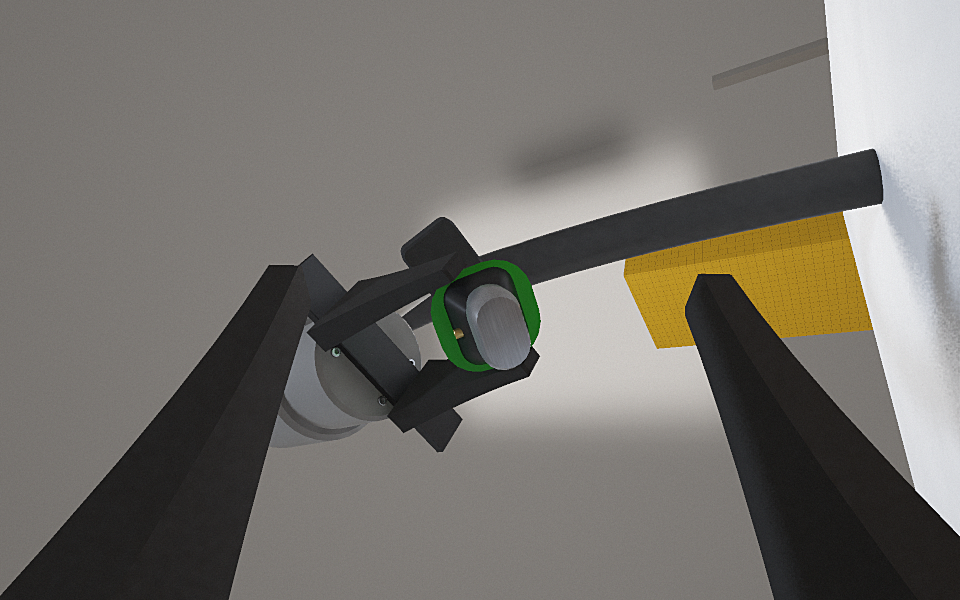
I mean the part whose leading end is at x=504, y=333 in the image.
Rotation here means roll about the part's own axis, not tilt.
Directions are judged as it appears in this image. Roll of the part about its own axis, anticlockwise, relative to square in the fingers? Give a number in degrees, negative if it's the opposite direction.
-19
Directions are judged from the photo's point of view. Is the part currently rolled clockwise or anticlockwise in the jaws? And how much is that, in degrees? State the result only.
Clockwise, 19 degrees
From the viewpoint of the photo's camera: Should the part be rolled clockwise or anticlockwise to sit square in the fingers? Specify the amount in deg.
Anticlockwise, 19 degrees
